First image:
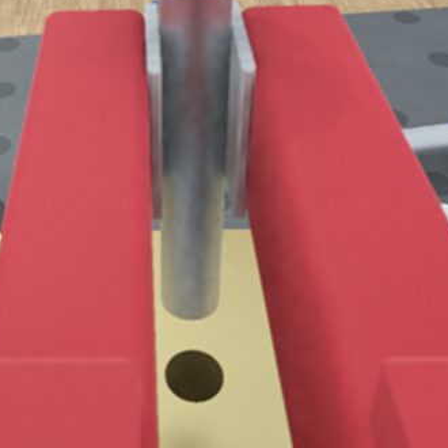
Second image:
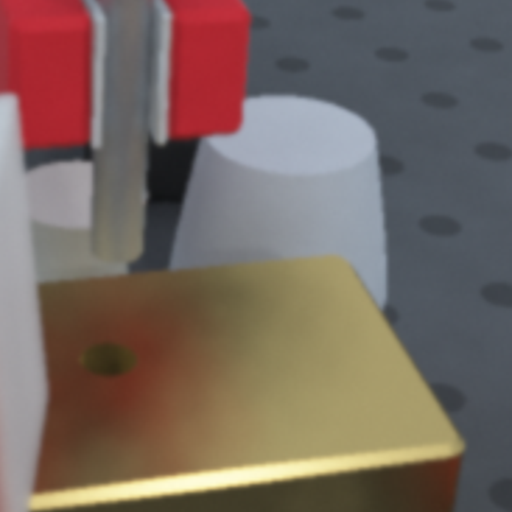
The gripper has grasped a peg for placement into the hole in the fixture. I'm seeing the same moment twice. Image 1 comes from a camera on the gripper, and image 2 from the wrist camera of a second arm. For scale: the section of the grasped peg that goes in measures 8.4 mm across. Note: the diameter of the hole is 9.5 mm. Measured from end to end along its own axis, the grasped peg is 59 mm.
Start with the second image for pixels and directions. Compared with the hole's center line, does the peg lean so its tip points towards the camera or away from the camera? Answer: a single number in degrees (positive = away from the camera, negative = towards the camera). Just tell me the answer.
2
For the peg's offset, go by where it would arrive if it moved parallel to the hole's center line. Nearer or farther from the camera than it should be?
farther
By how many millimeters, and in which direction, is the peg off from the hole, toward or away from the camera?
2.0 mm away from the camera
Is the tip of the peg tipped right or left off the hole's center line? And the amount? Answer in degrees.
0°
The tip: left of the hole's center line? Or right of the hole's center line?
Right
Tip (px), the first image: [189, 297]
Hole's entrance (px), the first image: [194, 375]
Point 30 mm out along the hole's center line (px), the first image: [197, 237]
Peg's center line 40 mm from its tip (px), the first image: [194, 51]
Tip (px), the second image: [116, 248]
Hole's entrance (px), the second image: [108, 359]
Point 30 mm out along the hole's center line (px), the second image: [113, 201]
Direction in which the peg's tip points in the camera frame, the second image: [-0.05, 0.86, 0.51]
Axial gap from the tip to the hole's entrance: 20.2 mm
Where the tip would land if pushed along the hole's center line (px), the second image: [113, 352]
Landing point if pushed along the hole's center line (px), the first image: [188, 385]
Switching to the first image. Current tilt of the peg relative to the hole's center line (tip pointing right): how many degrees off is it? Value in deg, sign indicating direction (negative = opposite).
0
